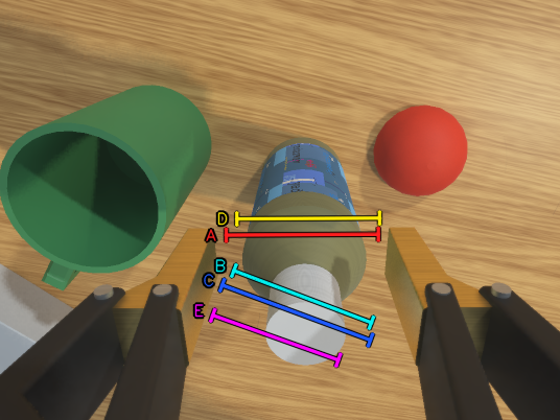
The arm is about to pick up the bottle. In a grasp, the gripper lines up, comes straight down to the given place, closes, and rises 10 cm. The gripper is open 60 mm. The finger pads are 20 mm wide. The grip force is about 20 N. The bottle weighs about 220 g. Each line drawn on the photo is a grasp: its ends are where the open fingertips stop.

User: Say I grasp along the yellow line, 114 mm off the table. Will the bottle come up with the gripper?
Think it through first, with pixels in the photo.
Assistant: Open fingertips: (236, 218) and (379, 218)
Way in: clear.
The fingers overlap it by 17 mm from their tips.
They meet a corner or a slope.
That's too steep for friction to hold.
Answer: No.
